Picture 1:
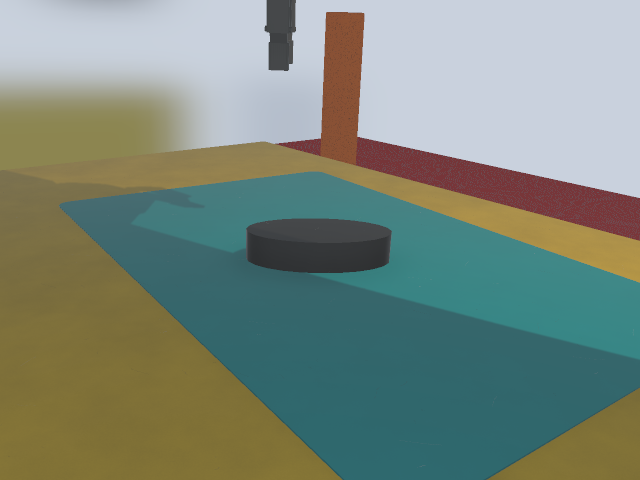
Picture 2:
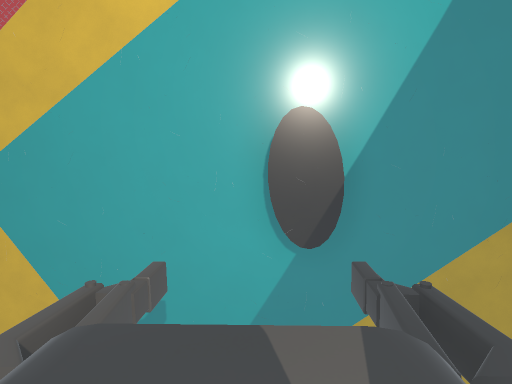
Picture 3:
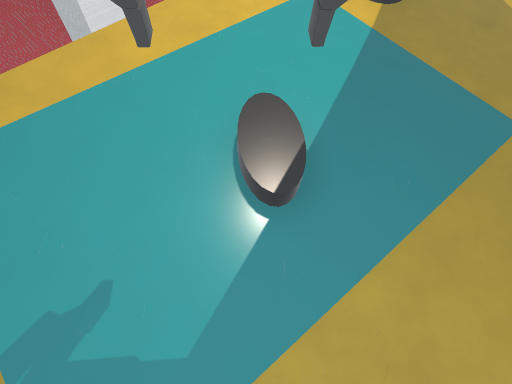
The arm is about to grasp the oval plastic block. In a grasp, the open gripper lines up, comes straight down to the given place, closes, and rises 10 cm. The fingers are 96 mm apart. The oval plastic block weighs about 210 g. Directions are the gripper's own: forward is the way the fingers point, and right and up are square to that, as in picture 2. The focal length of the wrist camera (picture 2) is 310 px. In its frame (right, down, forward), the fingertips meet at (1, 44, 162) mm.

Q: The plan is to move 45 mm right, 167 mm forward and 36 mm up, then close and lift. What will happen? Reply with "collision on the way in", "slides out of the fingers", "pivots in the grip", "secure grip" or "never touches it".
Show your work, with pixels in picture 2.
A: Open fingertips: (262, 183) and (355, 181)
Their height above the table: 8 mm
Way in: clear.
The fingers overlap it by 21 mm from their tips.
Width at the pads: 72 mm
Once gripped, the pads press on it head-on.
Weight: about 210 g
Center of mass: (304, 178), 5 mm horizontally from the middle of where it's gripped
The pads can hold that.
Answer: secure grip

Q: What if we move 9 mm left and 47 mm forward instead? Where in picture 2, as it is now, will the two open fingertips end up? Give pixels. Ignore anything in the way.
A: (177, 250) and (320, 249)

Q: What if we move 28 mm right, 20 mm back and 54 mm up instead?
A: (207, 176) and (430, 172)

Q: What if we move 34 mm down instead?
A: (170, 338) and (350, 340)

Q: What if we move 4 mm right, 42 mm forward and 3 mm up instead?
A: (194, 248) and (341, 247)

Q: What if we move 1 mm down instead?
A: (167, 277) and (351, 278)

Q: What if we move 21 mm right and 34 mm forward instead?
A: (218, 256) and (372, 256)

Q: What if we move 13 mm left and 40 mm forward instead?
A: (169, 253) and (315, 253)

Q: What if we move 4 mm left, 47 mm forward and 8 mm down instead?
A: (185, 262) and (327, 262)
